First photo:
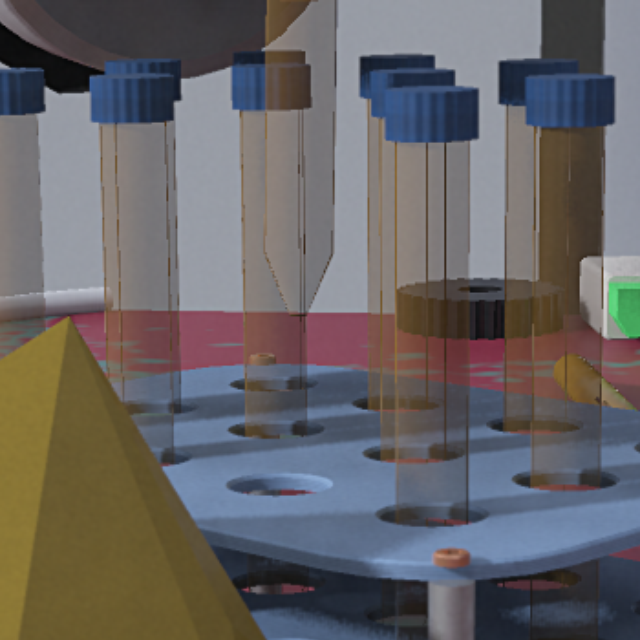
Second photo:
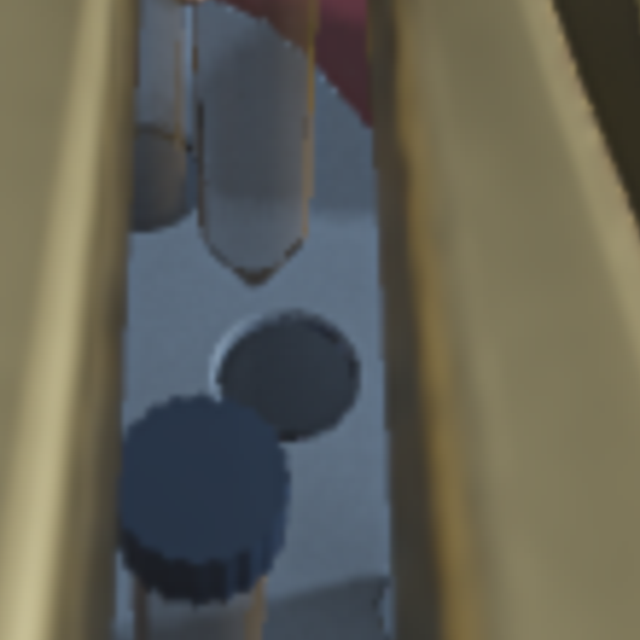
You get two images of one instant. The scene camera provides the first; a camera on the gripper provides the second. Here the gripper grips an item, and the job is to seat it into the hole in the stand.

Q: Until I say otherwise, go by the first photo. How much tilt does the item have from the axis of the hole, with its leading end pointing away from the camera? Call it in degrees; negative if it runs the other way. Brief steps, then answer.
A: If it were straight, the item would be seen about 81° from end-on
It's seen about 82° from end-on
Its tail end leans 82 - 81 = 1° further from the camera, so its leading end points nearer to the camera
=> -1
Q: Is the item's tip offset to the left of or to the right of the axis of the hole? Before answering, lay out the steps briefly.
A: Leading end at (298, 315), hole at (279, 484)
Gap along the axis ≈ 20.3 mm
Pushed straight in, it lands at (300, 477)
Its miss has a component of 21.0 px to the right
Scale that way ≈ 8.11 px/mm
Offset = 21.0 / 8.11 = 2.6 mm
=> Right
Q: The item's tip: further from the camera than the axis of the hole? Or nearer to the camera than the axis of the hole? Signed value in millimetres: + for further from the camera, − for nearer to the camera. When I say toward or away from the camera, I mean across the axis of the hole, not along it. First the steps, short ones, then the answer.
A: The first photo: leading end at (298, 315), hole at (279, 484)
The second photo: leading end at (253, 276), hole at (286, 373)
Let g be the gap along the axis, d the offset away from the first photo's camera, and s the offset to the right in the first photo
s ≈ 2.6 mm
In the first photo it looks 20.6 mm out along the axis: 0.98 g + 0.21 d = 20.6
In the second photo it looks 7.2 mm out along the axis: 0.5 g - 0.86 d + 0.12 s = 7.2
Solving: g = 20.2 mm, d = 3.7 mm
=> 3.7
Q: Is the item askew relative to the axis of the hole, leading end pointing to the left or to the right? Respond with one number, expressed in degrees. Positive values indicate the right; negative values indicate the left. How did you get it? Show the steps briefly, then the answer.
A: Leading end at (298, 315)
30 mm back along its center line: (301, 65)
If it were straight, that would be at (294, 65)
The difference has a component of 6.2 px to the right
At about 8.38 px/mm, that's 6.2 / 8.38 = 0.7 mm
Its tail end leans asin(0.7 / 30) = 1° that way, so its leading end points to the left
=> -1
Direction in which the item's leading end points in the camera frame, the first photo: [-0.01, 0.97, 0.23]
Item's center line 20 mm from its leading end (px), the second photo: (253, 123)
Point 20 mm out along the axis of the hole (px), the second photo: (295, 245)
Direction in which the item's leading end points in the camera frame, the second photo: [0.00, 0.71, 0.71]
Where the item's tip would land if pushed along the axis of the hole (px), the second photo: (247, 405)
